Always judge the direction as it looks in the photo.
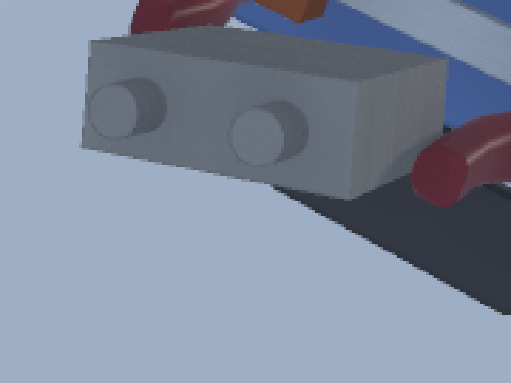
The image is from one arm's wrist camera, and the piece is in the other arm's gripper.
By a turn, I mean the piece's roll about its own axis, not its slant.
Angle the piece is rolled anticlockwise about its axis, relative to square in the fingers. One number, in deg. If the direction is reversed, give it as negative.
19
